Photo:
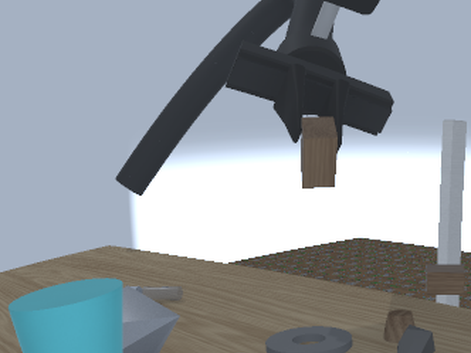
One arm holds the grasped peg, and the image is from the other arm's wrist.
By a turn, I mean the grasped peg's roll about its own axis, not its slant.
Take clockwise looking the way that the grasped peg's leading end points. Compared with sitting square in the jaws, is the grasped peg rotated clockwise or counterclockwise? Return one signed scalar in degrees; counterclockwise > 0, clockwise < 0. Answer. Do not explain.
-20.8
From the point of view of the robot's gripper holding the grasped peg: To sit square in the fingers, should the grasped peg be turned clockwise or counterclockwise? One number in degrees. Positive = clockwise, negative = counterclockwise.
-20.8
